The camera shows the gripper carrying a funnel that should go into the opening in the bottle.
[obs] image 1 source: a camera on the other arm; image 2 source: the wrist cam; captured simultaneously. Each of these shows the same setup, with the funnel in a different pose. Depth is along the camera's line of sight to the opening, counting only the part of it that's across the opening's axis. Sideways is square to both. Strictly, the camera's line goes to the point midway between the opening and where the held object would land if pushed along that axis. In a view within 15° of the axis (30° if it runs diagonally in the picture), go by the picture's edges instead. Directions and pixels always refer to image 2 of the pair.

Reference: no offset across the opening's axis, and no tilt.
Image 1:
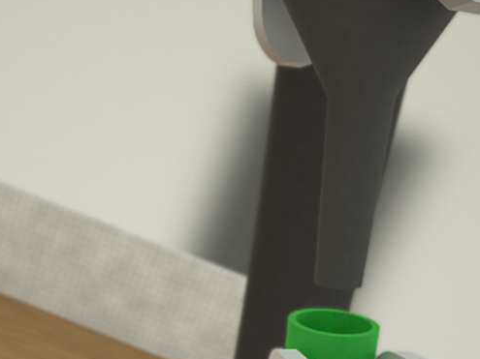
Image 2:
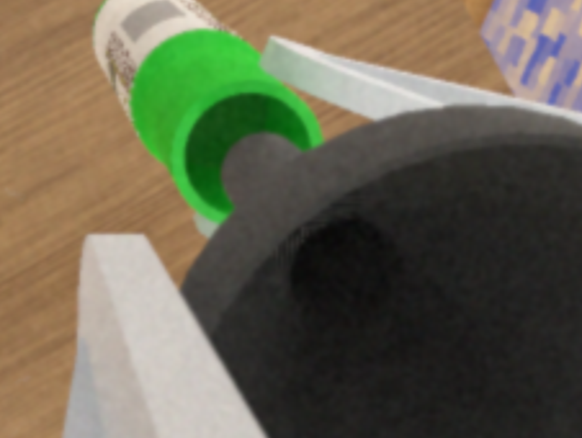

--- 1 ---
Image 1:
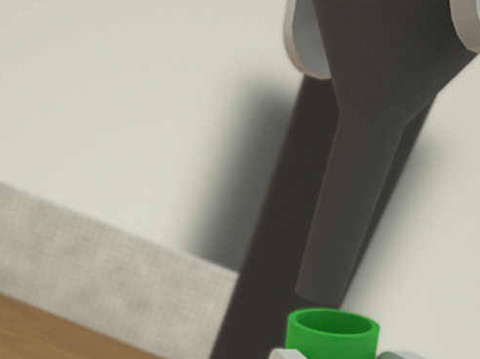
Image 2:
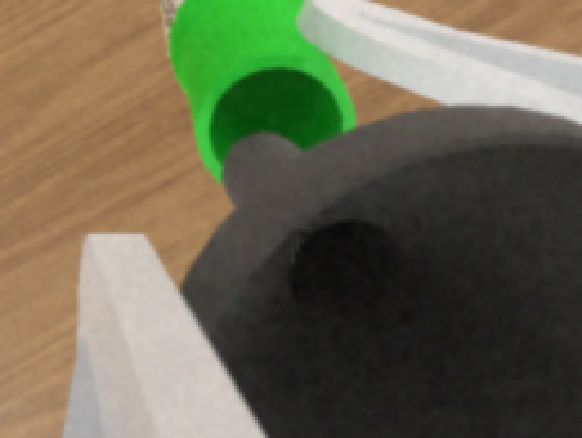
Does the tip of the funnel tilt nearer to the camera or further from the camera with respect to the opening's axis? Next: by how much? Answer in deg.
7 degrees further
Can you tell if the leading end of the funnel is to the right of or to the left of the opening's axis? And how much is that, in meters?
0.0036 m left
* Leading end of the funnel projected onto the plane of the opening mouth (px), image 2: (256, 155)

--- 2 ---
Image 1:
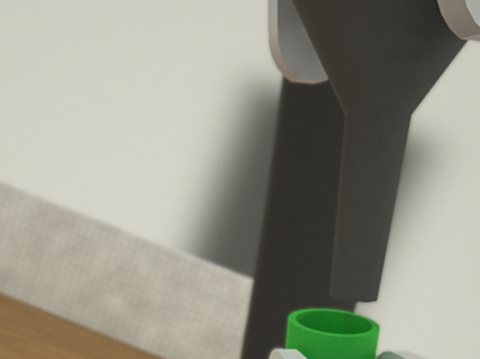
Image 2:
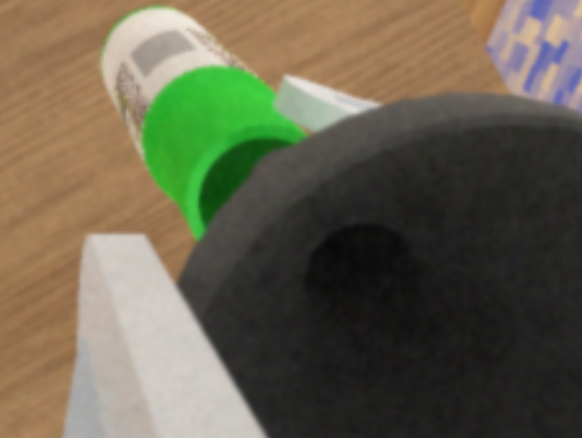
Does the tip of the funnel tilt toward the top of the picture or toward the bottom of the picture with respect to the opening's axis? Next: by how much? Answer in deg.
2 degrees down
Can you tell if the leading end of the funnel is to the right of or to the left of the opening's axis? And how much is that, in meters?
0.0019 m right
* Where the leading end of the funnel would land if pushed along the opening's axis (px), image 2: (277, 175)

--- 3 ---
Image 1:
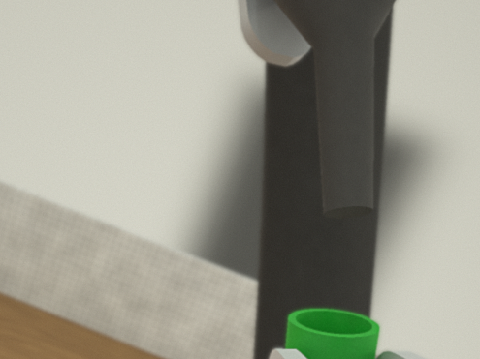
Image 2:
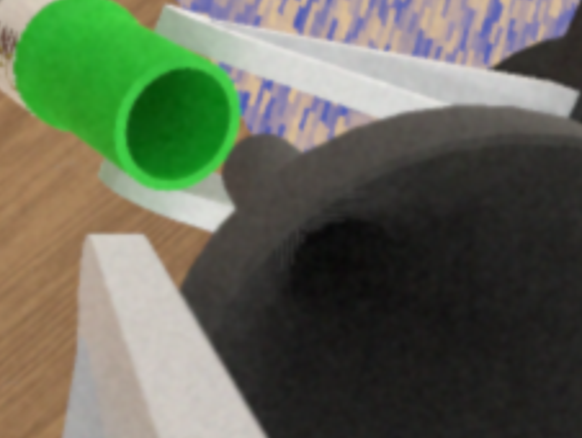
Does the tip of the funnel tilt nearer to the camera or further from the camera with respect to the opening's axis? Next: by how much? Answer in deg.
20 degrees further
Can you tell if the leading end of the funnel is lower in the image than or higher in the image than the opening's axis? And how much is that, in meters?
0.0005 m higher
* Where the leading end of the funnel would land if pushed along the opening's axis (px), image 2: (170, 115)

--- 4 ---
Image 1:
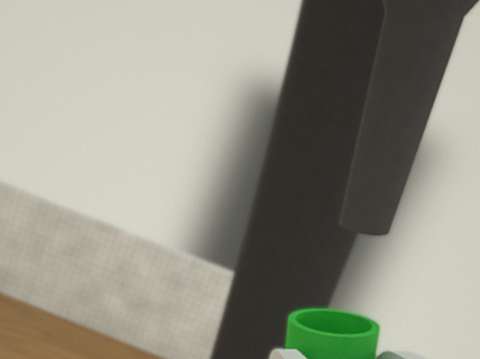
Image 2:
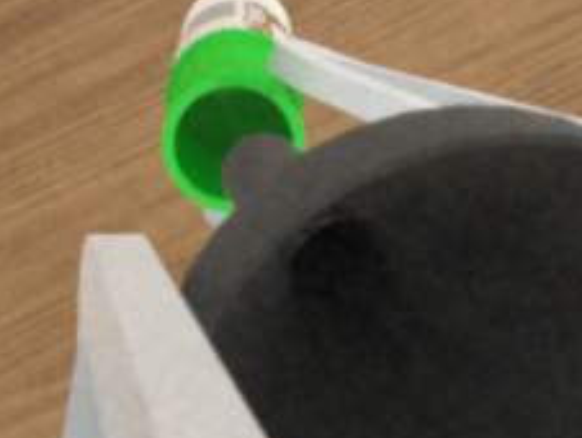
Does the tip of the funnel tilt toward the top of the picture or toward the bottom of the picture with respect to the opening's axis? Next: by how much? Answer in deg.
0 degrees
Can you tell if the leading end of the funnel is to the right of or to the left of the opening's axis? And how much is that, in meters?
0.0041 m right
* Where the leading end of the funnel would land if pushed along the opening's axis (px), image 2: (260, 133)
